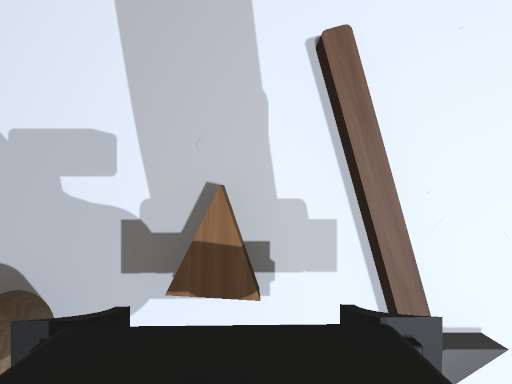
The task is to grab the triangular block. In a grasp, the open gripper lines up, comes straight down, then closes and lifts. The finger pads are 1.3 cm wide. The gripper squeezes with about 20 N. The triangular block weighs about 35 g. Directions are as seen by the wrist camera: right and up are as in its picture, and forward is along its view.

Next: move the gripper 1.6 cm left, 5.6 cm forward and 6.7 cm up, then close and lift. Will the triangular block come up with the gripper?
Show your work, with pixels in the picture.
Open fingertips: [141, 183] and [292, 183]
Their height above the table: 1.5 cm
Way in: clear.
The fingers overlap it by 1.1 cm from their tips.
Width at the pads: 0.4 cm
Once gripped, the pads press on it about 25° from head-on.
Weight: about 35 g
Center of mass: [217, 255], 4.5 cm horizontally from the middle of where it's gripped
The pads can hold that.
Answer: Yes.
